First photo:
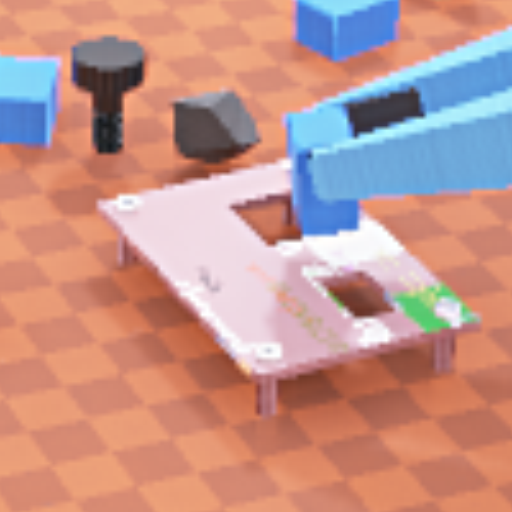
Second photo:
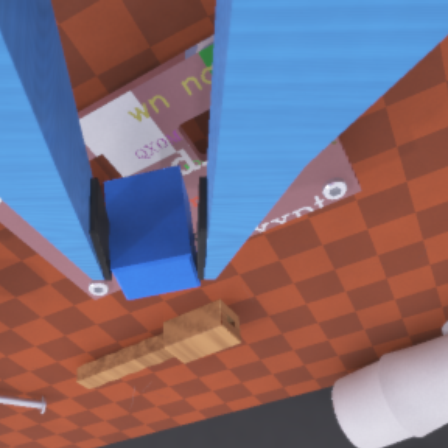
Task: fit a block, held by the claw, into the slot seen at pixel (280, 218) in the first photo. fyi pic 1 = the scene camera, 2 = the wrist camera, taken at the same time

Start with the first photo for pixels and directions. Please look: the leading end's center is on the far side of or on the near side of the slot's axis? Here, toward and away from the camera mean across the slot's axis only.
near side
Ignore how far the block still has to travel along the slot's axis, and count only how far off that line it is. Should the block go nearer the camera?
No
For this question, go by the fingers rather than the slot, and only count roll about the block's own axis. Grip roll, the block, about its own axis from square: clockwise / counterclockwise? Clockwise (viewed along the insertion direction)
counterclockwise
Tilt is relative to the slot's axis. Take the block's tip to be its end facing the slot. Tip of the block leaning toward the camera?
No
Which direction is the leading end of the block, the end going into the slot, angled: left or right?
right
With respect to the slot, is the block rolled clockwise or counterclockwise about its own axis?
clockwise
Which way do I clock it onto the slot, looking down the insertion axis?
Counterclockwise
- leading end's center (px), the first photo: [326, 216]
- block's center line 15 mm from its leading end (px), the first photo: [322, 161]
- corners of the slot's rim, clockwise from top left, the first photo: [225, 205], [292, 190], [336, 231], [268, 247]
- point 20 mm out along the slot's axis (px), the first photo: [284, 143]
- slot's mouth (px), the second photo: [88, 196]
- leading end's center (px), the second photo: [147, 190]
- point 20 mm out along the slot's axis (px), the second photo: [86, 258]
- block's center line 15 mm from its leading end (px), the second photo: [153, 244]
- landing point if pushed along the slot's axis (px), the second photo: [146, 160]
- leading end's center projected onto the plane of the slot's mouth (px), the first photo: [324, 252]
